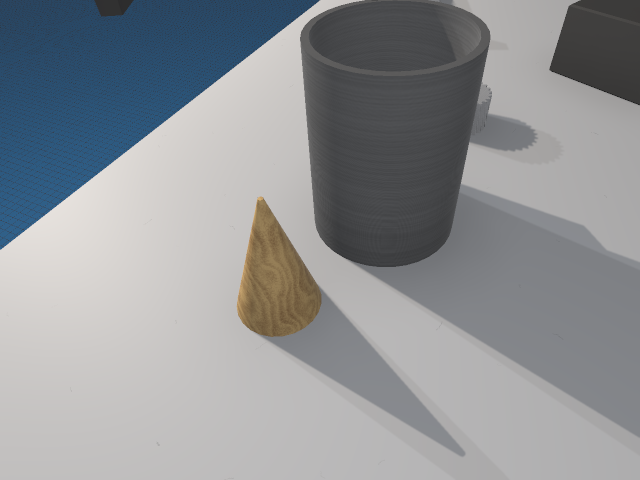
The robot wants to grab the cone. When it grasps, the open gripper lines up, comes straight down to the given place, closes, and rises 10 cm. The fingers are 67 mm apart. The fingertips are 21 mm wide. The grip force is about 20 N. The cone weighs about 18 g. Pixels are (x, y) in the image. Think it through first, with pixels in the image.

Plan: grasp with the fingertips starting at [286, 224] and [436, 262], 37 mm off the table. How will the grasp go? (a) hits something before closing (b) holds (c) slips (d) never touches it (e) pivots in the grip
Way in: a finger hits the cone at [270, 216].
Answer: a
